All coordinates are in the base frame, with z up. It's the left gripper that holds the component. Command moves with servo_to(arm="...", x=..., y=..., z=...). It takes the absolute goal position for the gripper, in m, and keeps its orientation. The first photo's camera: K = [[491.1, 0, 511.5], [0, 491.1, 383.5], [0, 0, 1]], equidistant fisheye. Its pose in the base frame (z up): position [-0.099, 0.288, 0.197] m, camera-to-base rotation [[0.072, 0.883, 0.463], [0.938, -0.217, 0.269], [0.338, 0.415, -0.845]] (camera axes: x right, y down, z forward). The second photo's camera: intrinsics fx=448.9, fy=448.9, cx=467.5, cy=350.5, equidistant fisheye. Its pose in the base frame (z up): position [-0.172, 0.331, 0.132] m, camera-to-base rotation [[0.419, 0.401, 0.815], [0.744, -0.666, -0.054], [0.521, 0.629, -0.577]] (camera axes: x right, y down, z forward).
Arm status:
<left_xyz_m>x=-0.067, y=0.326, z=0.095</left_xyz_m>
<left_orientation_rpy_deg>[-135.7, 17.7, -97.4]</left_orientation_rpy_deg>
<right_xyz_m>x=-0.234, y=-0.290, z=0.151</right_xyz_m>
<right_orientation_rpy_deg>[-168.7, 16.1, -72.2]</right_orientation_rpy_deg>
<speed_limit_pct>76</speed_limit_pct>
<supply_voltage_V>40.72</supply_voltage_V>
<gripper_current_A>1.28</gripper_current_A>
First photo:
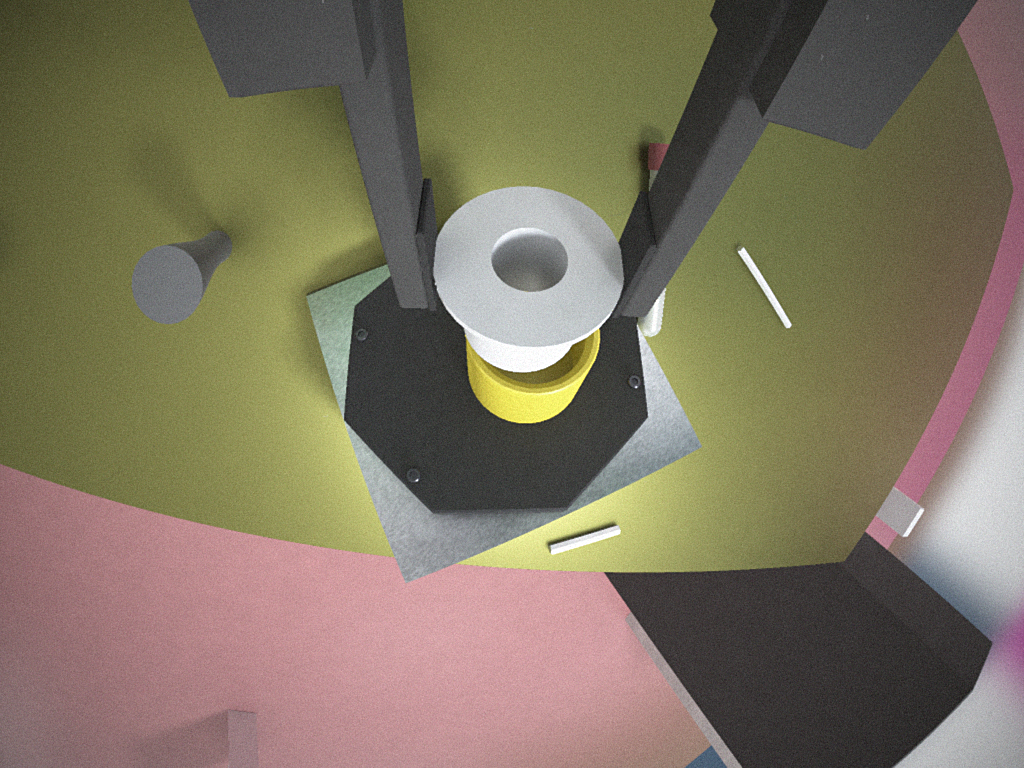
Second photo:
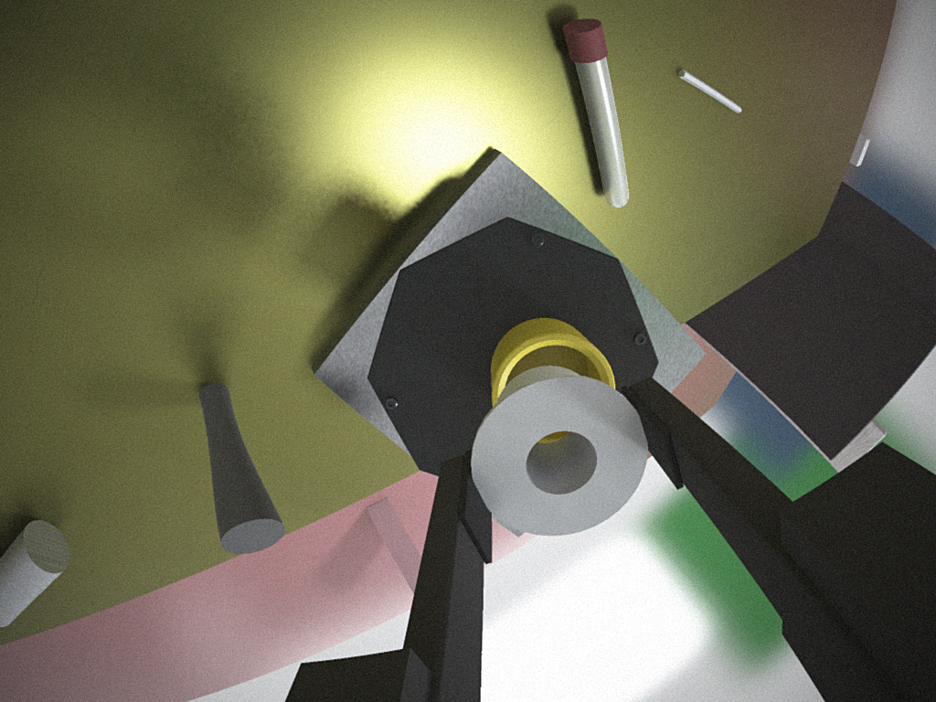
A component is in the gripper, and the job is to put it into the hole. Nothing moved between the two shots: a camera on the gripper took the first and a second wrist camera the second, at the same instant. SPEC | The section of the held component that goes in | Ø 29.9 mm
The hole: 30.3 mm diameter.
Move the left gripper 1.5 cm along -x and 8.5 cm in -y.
servo_to(arm="left", x=-0.082, y=0.241, z=0.095)
